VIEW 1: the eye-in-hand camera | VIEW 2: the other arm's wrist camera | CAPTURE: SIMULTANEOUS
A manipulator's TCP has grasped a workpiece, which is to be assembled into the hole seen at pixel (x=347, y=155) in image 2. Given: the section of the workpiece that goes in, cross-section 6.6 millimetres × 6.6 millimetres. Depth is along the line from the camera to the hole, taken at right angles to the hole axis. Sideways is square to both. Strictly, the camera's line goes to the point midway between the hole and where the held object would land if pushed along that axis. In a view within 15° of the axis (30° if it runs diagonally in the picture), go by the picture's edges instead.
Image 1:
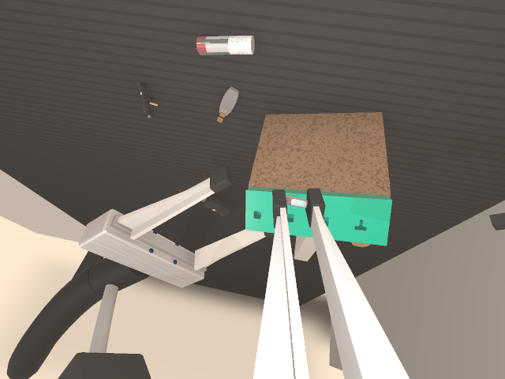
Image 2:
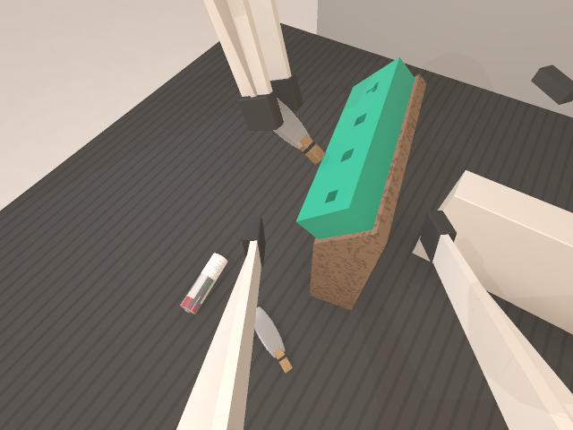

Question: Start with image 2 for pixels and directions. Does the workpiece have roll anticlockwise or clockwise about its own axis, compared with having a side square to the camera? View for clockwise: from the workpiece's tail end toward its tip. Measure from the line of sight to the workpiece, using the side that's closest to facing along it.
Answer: Anticlockwise

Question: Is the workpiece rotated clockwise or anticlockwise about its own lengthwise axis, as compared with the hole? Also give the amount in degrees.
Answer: Unclear from this view: somewhere between 35° clockwise and 2° clockwise. A closer look or another angle would help.

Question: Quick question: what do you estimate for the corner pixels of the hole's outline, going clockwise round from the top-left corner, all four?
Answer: (343, 152), (354, 147), (350, 157), (340, 162)

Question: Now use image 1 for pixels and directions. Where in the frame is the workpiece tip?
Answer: (290, 199)

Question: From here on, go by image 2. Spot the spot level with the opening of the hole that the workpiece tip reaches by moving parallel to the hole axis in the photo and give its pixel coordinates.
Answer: (325, 163)

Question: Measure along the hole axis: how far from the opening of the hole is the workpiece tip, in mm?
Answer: 4 mm

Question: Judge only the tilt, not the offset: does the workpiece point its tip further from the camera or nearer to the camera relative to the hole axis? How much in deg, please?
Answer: 17° nearer

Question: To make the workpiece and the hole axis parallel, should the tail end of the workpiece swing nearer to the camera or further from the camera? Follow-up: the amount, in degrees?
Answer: 17° nearer

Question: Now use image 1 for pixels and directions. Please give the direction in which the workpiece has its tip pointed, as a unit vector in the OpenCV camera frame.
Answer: [0.06, 0.00, 1.00]

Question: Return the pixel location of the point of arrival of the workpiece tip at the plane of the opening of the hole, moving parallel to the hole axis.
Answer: (291, 198)

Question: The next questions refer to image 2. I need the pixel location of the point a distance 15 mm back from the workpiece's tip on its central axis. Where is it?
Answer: (302, 140)

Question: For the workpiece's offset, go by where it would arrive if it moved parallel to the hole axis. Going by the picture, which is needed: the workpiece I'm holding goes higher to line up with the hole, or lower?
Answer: higher

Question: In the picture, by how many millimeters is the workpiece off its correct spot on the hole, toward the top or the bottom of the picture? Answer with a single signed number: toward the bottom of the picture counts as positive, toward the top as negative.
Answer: +12 mm

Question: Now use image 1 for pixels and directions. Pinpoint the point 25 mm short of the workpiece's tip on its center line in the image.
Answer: (293, 201)

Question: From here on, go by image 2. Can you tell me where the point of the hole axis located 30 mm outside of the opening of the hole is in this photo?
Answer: (309, 116)

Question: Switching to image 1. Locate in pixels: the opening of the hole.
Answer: (289, 218)

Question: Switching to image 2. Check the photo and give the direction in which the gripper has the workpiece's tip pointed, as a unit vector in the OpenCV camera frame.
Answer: [0.72, 0.68, 0.16]

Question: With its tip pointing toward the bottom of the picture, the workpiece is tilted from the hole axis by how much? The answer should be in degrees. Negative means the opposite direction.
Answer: 1

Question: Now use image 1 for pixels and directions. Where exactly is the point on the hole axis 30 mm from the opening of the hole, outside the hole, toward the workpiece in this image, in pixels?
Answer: (283, 229)

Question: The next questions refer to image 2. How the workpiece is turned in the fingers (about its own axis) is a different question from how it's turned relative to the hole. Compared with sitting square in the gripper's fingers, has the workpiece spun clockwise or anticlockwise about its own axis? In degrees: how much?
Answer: Unclear from this view: somewhere between 26° clockwise and 6° anticlockwise. A closer look or another angle would help.

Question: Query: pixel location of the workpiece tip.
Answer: (320, 159)

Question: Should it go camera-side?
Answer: Yes.
